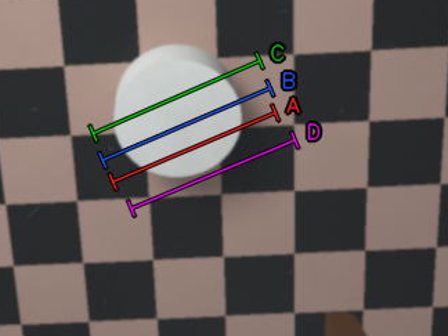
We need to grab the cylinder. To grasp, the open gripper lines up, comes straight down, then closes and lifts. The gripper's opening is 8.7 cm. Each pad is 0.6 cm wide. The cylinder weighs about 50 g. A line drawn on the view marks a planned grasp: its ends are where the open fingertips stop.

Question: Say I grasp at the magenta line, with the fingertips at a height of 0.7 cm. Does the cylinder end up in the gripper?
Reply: No
